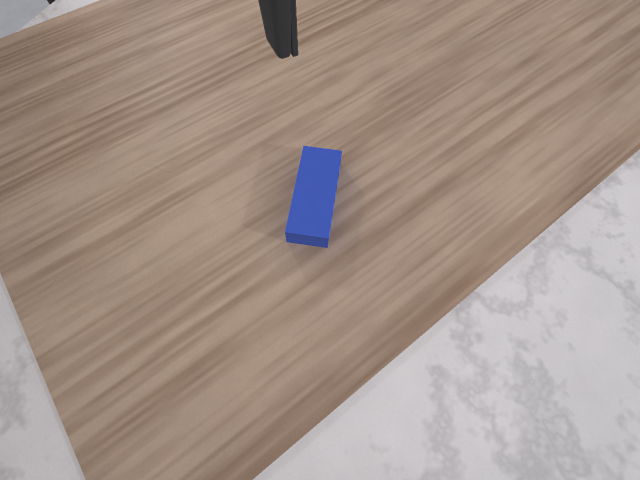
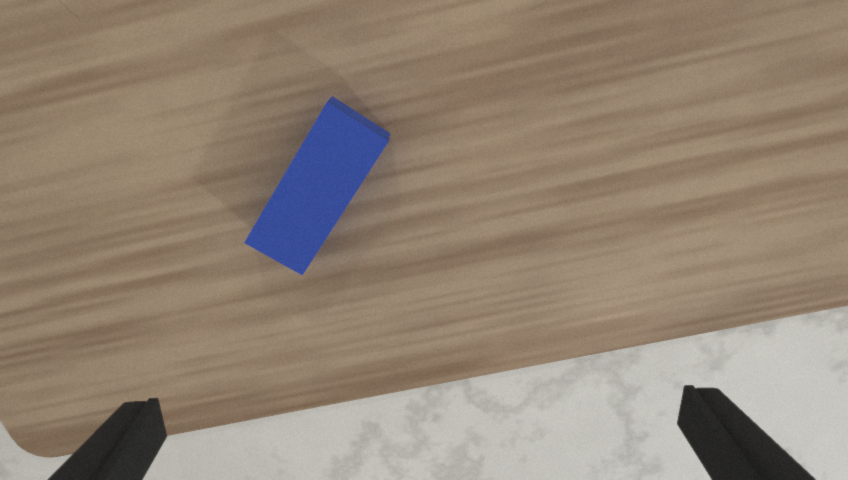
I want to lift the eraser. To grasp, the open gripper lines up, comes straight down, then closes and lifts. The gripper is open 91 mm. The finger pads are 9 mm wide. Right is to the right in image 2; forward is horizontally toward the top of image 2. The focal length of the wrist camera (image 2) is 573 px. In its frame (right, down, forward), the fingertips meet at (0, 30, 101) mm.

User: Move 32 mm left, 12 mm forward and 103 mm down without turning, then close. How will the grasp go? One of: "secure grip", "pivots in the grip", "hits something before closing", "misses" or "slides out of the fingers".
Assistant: secure grip

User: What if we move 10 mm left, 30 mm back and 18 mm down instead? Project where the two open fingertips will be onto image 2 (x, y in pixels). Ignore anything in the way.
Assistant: (176, 472) and (580, 462)

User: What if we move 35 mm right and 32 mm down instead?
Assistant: (374, 321) and (771, 312)
